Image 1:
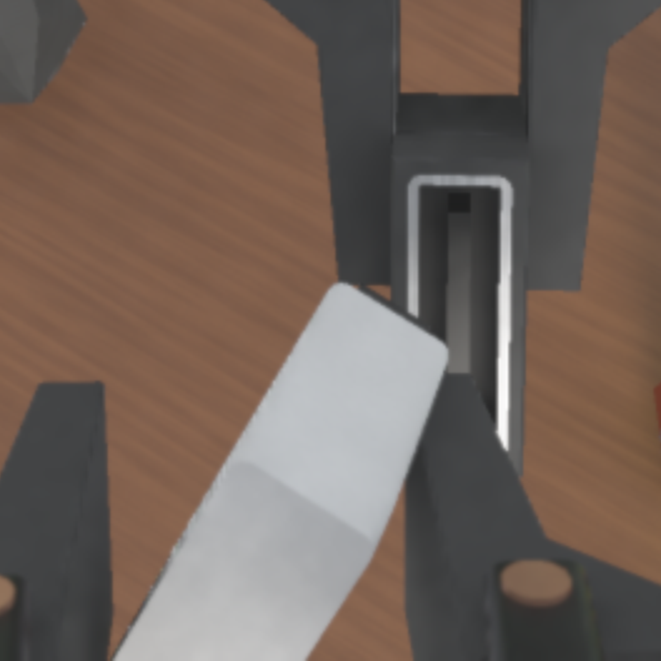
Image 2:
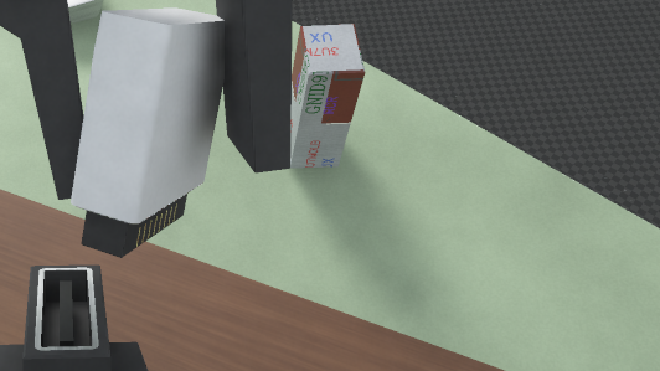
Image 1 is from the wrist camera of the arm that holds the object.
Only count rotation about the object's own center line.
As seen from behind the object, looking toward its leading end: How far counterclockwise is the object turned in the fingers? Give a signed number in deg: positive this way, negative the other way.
-29
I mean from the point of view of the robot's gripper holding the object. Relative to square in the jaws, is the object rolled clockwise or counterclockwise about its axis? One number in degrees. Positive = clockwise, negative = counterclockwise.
+29
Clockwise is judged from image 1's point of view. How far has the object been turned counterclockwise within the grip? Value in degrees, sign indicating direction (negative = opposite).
-29
